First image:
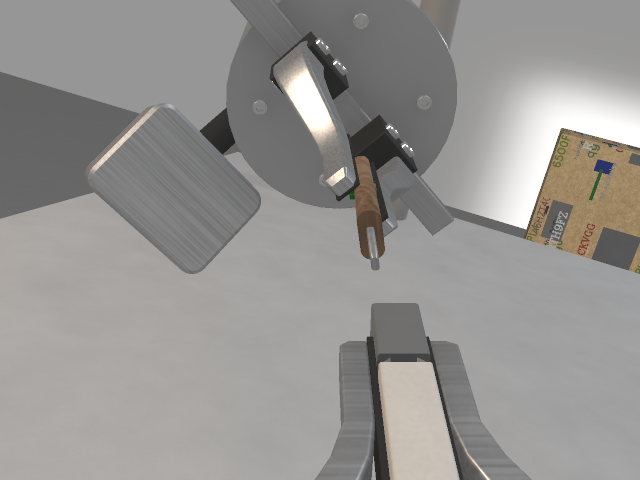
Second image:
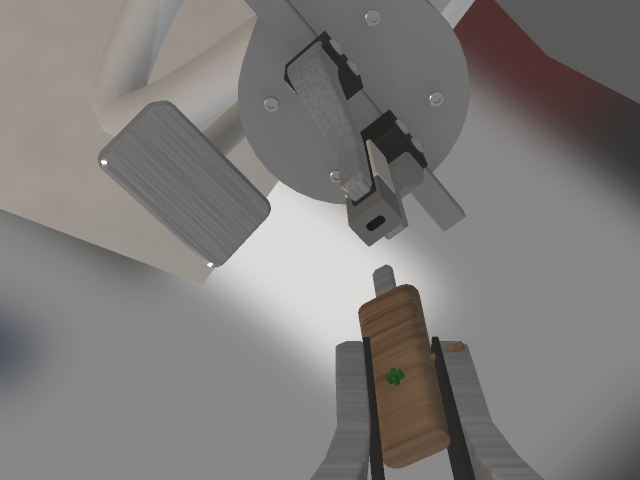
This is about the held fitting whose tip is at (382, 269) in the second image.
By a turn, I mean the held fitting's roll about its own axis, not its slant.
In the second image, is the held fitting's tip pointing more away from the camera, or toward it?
Away
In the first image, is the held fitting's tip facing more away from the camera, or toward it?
Toward
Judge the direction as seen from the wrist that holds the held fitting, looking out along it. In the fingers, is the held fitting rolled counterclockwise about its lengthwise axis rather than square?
Yes
